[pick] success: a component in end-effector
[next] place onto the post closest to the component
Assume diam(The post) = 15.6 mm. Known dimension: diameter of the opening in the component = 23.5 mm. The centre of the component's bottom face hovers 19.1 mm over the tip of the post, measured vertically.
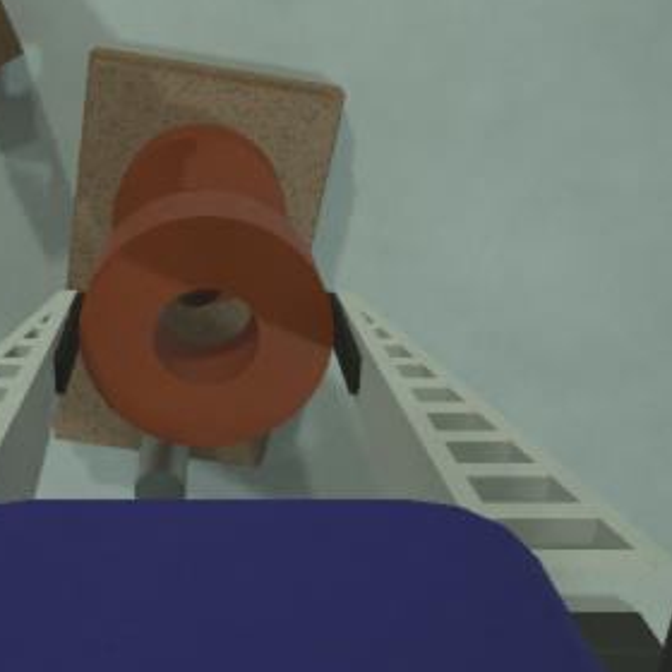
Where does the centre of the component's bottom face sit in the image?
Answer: (205,301)

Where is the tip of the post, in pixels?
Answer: (195,280)

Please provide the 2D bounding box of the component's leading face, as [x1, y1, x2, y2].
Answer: [90, 190, 320, 401]

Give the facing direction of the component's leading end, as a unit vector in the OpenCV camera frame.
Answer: [0.00, -0.38, 0.92]

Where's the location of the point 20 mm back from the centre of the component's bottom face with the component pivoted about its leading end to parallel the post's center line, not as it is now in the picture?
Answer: (204,338)

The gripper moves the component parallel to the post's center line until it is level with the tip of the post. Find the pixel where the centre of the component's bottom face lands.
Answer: (206,272)

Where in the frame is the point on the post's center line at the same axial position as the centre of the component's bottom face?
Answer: (193,309)

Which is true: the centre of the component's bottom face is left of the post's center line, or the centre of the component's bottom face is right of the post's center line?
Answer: right

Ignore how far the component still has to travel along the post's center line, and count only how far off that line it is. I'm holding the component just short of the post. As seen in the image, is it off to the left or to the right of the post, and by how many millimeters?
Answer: To the right, 3 mm

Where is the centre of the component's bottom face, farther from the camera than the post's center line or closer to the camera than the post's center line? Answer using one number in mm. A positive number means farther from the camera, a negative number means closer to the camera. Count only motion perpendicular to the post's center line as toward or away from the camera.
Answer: -2

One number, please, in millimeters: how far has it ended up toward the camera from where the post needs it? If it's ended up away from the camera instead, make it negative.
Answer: +2 mm

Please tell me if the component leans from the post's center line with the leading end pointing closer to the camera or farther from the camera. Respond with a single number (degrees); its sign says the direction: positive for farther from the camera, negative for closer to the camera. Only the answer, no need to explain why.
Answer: 1
